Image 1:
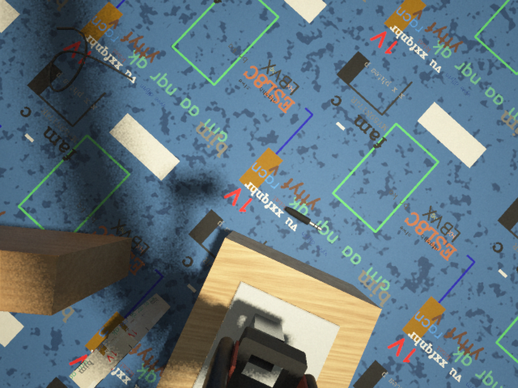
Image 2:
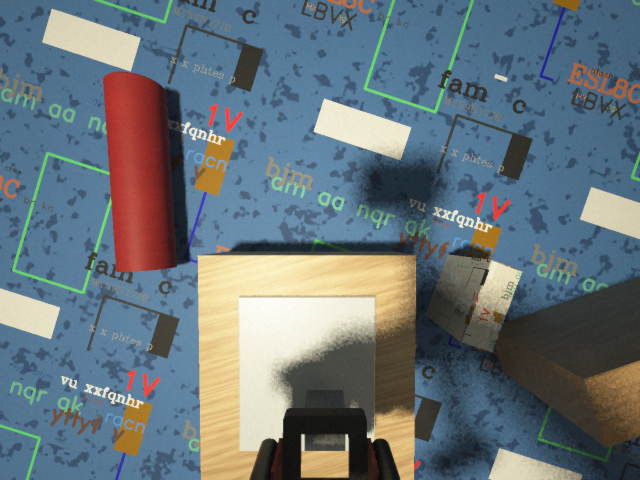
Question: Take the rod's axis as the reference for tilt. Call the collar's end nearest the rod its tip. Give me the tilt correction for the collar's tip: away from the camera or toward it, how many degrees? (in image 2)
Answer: Toward the camera, 11°
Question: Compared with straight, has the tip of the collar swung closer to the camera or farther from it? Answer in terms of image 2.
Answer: farther
